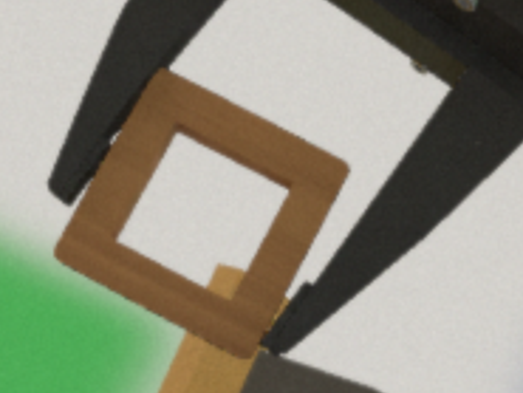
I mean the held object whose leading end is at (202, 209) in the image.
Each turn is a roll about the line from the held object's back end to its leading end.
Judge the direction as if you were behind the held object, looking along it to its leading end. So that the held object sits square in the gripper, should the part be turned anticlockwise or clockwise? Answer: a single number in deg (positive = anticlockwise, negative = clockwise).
7.7
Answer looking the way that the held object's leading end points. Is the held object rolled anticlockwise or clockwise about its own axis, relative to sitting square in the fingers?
clockwise
